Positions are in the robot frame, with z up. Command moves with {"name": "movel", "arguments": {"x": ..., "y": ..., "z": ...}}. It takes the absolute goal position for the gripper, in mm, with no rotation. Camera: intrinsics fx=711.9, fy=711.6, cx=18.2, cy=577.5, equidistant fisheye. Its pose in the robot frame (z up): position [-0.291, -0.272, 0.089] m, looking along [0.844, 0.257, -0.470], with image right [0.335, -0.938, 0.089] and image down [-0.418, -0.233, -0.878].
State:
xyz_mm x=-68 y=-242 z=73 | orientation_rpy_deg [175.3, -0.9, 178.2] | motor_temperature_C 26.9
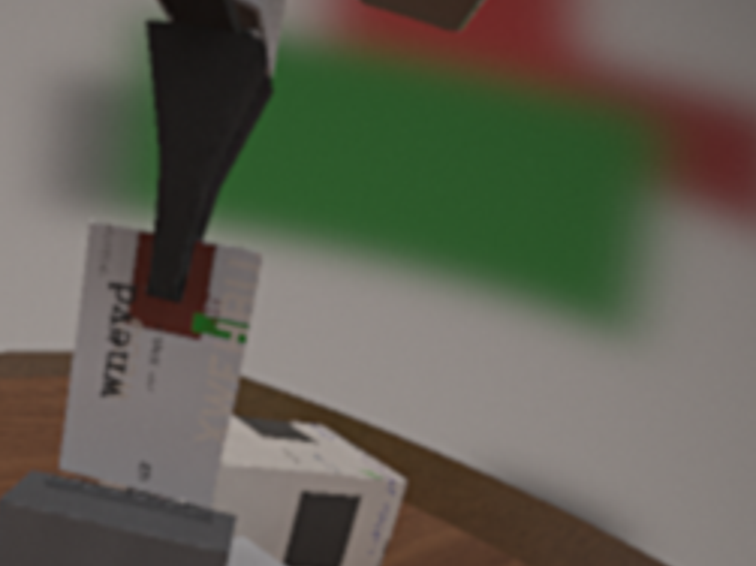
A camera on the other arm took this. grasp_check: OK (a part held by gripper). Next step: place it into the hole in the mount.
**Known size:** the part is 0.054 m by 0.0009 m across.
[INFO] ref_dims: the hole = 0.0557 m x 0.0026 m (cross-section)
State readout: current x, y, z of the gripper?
x=-68 y=-242 z=73
